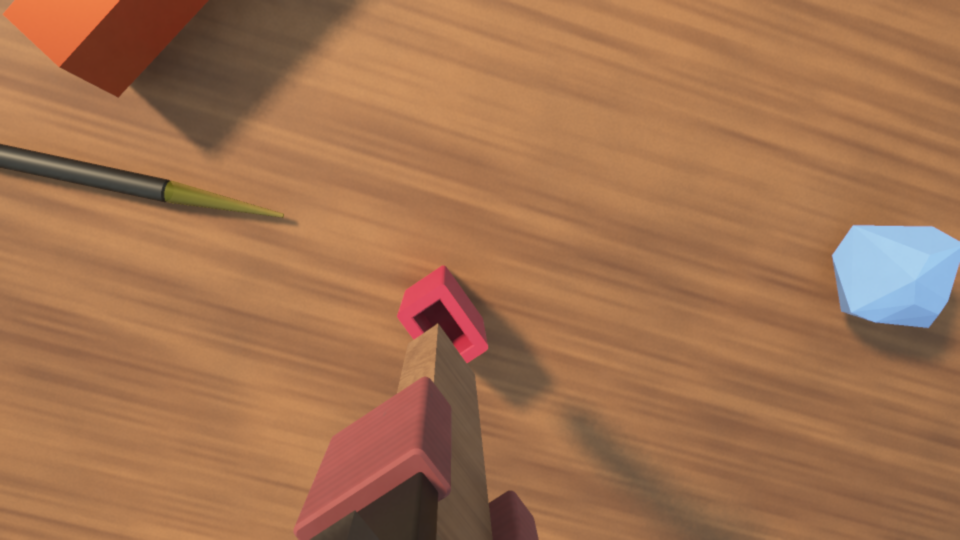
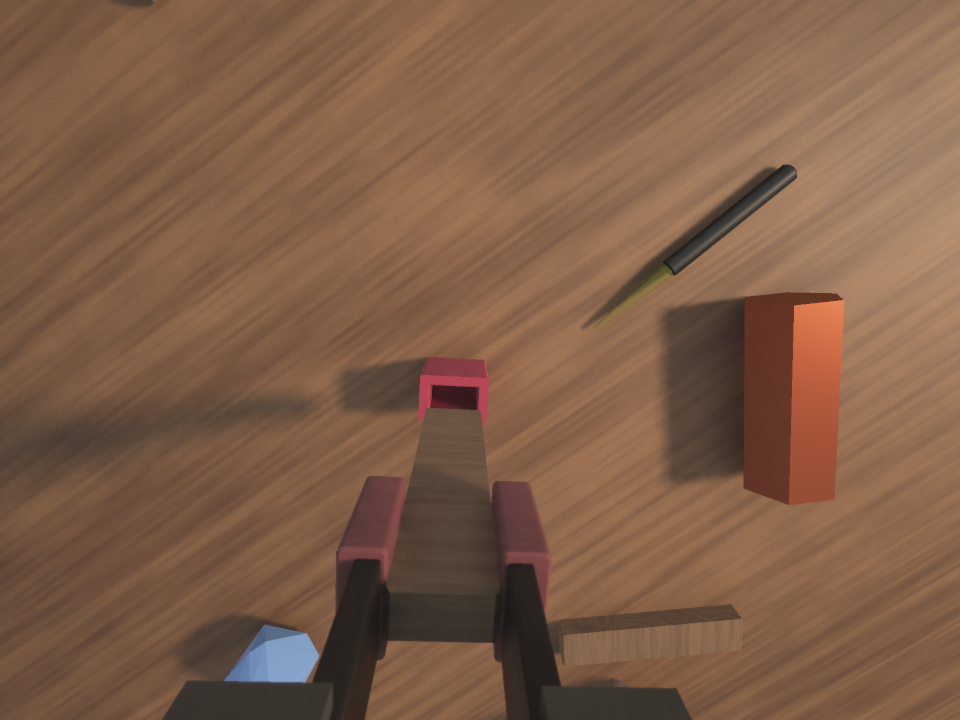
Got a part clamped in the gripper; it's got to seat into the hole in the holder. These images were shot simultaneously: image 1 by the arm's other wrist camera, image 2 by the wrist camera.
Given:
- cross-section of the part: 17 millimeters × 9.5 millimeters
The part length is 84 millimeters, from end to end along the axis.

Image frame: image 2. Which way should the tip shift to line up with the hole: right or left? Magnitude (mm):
0 mm

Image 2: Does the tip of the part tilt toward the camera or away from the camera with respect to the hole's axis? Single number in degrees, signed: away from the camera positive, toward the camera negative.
-0.1

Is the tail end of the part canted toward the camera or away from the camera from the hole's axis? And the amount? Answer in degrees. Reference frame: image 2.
0.1° away
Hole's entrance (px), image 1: (443, 331)
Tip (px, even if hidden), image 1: (441, 358)
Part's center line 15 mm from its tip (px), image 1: (440, 379)
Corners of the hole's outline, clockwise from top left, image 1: (412, 318), (440, 299), (472, 345), (445, 363)
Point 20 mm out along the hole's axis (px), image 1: (441, 354)
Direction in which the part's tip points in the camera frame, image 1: [-0.05, -0.20, 0.98]
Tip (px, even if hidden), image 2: (452, 422)
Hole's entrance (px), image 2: (453, 399)
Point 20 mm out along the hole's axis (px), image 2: (452, 418)
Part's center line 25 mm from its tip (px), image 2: (450, 455)
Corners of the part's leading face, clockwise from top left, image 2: (428, 409), (478, 411), (476, 436), (427, 433)
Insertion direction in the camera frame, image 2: [-0.04, -0.20, 0.98]
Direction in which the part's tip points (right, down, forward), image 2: [-0.04, -0.20, 0.98]
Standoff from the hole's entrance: 24 mm
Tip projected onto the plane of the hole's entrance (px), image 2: (453, 399)
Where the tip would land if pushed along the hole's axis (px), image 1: (443, 331)
